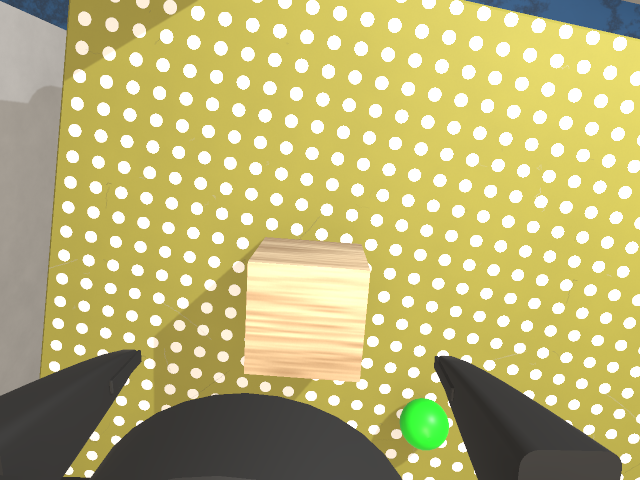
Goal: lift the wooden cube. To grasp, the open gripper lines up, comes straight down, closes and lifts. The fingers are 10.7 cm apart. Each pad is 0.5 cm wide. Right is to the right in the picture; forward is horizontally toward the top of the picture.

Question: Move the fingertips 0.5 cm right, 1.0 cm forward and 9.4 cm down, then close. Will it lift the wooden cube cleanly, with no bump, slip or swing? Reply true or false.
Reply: true
